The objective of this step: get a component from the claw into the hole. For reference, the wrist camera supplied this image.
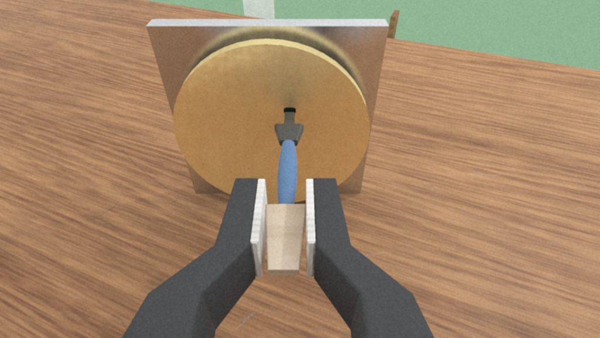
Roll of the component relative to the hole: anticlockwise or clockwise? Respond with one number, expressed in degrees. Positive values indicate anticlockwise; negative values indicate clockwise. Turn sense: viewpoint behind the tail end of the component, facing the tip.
0
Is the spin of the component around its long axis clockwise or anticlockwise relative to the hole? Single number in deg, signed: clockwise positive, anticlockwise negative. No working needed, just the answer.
0
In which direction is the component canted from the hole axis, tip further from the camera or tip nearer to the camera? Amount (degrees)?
0°
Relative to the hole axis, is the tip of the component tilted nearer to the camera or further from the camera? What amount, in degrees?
0°
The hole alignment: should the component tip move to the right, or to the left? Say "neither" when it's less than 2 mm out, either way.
neither
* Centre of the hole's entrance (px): (289, 110)
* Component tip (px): (289, 114)
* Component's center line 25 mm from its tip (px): (288, 152)
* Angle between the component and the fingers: 0°
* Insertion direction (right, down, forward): [0.00, -0.68, 0.74]
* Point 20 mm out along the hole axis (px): (288, 139)
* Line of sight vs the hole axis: 33°
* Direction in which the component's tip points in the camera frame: [0.00, -0.68, 0.74]
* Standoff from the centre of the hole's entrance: 2.6 mm
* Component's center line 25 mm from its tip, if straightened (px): (288, 152)
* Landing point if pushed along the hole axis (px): (289, 110)
